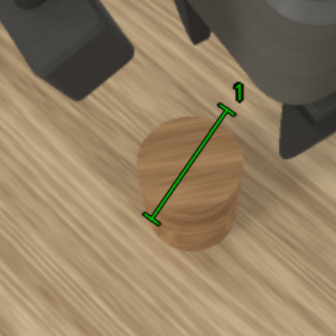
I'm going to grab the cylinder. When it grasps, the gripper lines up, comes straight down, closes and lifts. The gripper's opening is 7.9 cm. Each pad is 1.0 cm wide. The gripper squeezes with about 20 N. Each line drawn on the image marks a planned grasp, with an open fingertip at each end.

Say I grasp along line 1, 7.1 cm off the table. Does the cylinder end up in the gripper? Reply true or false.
false
